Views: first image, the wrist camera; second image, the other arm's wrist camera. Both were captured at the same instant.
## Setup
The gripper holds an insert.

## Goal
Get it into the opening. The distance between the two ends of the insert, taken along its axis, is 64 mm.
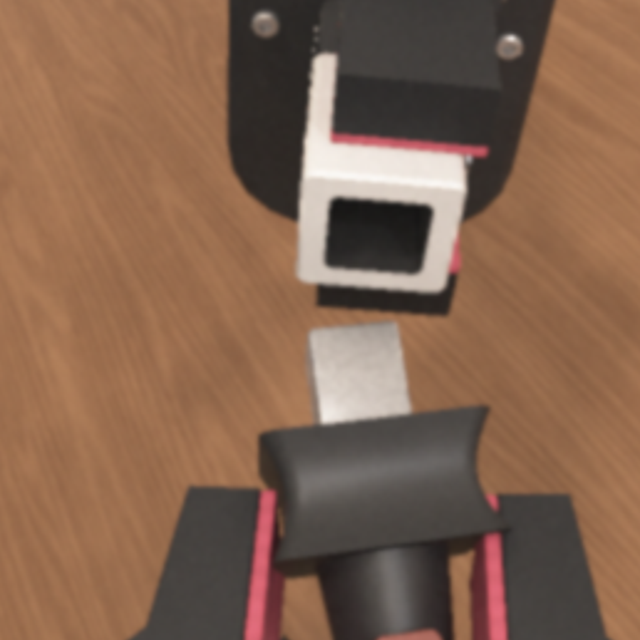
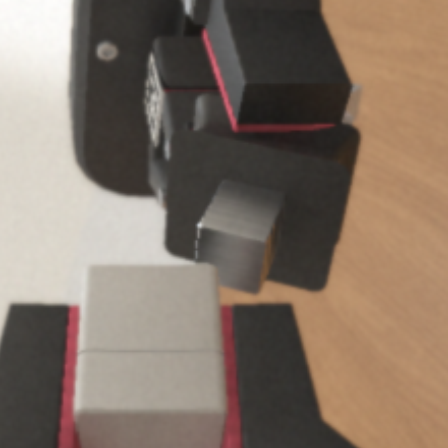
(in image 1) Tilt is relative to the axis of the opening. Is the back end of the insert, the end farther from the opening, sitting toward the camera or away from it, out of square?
Away from it
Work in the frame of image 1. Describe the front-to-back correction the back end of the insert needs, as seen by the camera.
Leaning toward the camera
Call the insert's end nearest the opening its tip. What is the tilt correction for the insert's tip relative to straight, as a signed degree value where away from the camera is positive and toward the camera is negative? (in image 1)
+21°
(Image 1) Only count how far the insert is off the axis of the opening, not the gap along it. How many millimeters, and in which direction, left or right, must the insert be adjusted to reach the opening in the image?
3.0 mm, right
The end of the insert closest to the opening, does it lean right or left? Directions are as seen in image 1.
It leans left.
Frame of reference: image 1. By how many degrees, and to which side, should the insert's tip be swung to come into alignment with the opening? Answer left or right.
10 degrees, right
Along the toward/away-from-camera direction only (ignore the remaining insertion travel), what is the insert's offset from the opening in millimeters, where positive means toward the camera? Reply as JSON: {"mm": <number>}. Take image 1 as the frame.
{"mm": -11.7}
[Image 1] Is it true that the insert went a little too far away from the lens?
Yes
